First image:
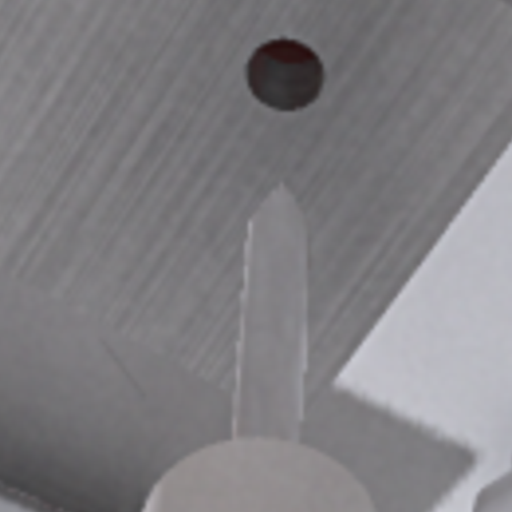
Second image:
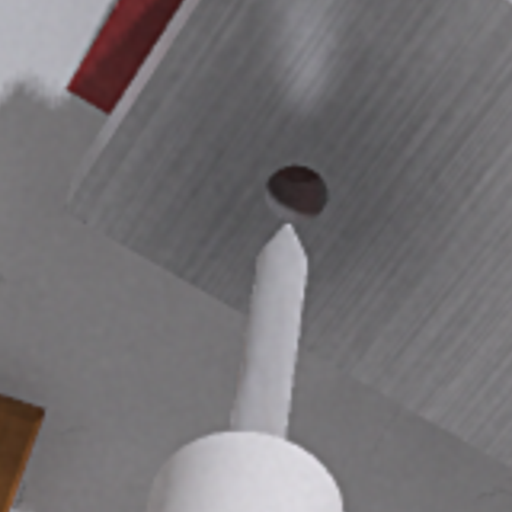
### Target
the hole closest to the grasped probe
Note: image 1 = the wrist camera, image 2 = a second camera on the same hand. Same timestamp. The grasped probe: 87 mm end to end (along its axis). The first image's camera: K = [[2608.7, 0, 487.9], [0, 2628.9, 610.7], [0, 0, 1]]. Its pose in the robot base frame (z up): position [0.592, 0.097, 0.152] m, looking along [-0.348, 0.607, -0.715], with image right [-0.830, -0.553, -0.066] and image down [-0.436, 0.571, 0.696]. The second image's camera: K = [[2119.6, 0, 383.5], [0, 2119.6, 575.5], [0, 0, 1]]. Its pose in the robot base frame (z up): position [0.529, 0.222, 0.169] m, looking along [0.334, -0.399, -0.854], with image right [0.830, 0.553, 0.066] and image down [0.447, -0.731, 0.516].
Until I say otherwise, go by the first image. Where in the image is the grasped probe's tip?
[281, 186]
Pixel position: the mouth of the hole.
[285, 75]
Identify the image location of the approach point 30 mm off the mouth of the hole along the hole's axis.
[254, 354]
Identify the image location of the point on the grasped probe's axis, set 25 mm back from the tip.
[266, 438]
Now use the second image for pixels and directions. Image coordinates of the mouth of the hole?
[296, 194]
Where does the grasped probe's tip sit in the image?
[287, 226]
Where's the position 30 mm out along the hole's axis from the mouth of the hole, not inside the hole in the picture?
[274, 424]
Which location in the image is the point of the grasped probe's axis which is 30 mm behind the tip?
[250, 480]
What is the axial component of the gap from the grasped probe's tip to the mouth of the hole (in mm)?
9.1 mm
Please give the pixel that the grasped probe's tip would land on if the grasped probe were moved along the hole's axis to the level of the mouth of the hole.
[293, 165]
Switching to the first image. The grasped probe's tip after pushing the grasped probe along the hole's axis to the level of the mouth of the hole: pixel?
[289, 110]
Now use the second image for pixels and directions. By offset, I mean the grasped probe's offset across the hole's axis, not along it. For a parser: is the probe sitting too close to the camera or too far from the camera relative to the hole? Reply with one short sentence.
It is too close to the camera.
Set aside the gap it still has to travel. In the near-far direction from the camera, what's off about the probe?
It's too near the camera.
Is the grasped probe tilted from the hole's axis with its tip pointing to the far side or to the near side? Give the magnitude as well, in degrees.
Near side, 0.3°
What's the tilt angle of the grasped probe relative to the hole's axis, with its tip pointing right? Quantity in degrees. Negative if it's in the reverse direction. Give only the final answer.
1.3
